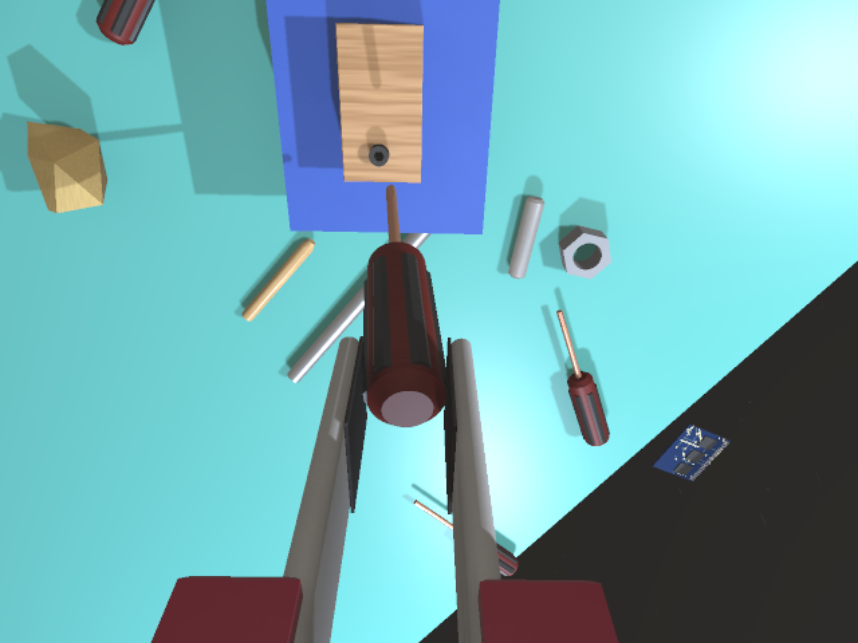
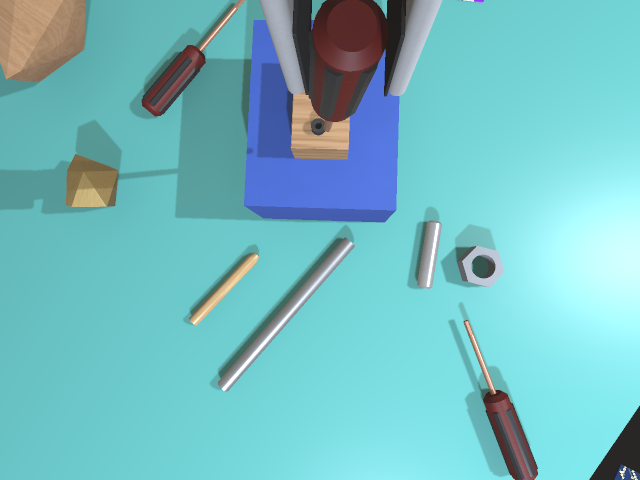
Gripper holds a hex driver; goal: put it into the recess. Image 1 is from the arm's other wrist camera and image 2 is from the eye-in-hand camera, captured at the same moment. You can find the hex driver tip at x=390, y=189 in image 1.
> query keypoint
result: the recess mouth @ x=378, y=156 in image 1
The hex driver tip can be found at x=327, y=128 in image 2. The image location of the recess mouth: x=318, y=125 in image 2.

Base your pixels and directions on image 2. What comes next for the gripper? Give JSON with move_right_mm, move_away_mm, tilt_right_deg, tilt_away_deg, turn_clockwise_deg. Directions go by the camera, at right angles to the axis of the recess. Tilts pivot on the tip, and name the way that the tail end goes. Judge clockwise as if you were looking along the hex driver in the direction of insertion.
{"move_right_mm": -4.4, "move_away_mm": 8.6, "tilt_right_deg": -3, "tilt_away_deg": 9, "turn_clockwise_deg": 0}
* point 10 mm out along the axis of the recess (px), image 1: x=376, y=162
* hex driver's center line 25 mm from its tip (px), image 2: x=330, y=116
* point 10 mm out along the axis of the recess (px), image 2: x=317, y=118
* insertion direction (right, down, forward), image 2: [0.05, 0.07, 1.00]
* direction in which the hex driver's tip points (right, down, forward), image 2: [-0.03, -0.08, 1.00]
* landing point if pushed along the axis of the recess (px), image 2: x=328, y=140
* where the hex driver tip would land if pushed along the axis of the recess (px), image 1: x=393, y=176
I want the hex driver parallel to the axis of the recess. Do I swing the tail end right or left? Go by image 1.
left
